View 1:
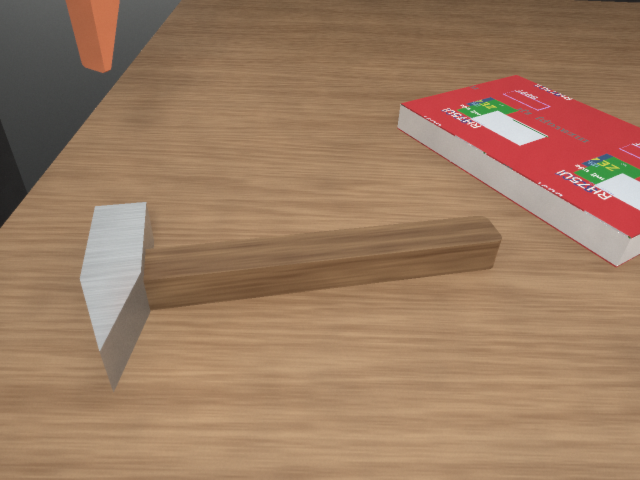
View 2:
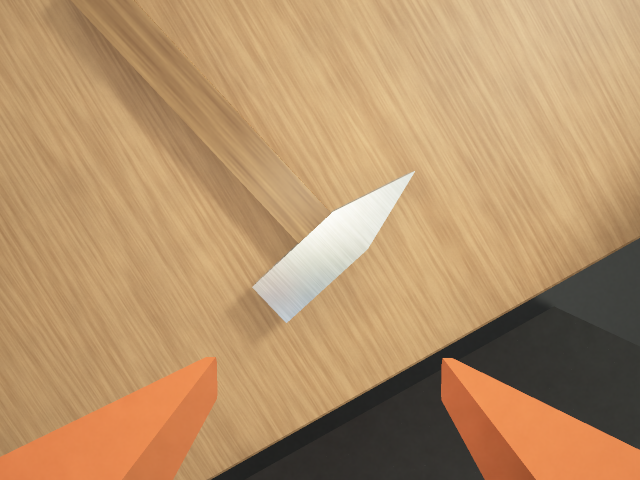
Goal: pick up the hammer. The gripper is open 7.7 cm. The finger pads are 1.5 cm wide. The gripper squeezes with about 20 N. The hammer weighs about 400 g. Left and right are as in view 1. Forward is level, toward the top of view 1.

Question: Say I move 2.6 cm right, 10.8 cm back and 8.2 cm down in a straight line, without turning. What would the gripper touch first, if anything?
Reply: The hammer
